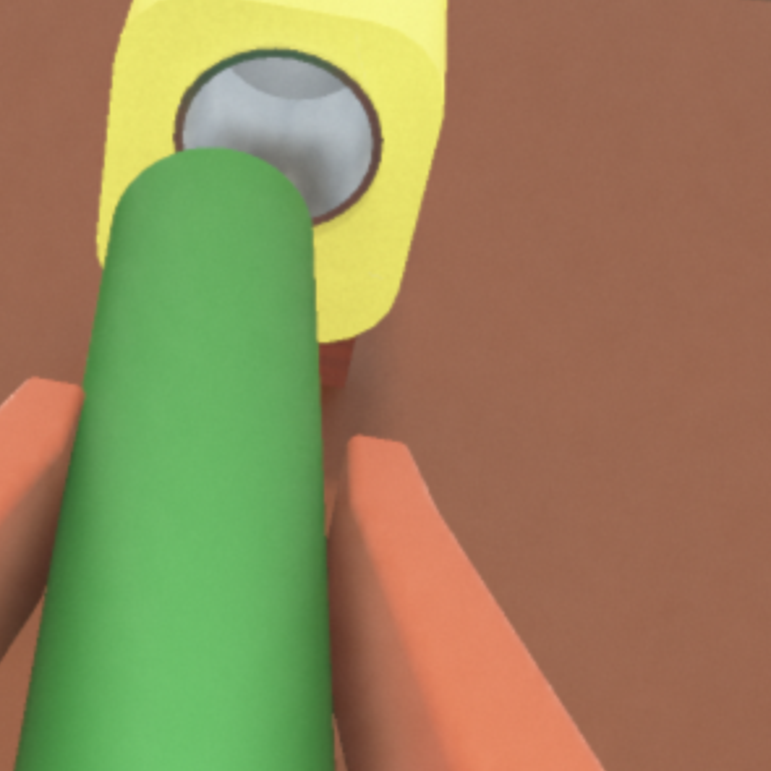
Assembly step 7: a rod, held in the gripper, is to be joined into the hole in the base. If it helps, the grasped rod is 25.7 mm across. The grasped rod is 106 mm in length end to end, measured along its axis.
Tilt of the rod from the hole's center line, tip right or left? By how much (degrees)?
left, 4 degrees
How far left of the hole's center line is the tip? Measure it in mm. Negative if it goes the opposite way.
6.2
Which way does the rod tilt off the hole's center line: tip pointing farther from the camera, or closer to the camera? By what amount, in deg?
farther, 7 degrees
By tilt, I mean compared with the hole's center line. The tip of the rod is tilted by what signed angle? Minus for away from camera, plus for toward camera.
-7°
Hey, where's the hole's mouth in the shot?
x=277, y=143
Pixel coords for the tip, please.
x=212, y=233
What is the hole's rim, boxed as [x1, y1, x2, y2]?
[183, 57, 371, 222]
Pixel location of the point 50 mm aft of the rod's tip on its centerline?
x=196, y=467
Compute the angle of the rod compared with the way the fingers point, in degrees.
16 degrees
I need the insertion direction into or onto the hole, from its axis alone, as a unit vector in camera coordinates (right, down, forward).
[0.12, -0.65, 0.75]
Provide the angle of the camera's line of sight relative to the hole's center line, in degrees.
31 degrees
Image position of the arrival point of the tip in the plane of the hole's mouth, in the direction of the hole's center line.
x=231, y=140
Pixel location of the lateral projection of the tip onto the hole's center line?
x=261, y=237
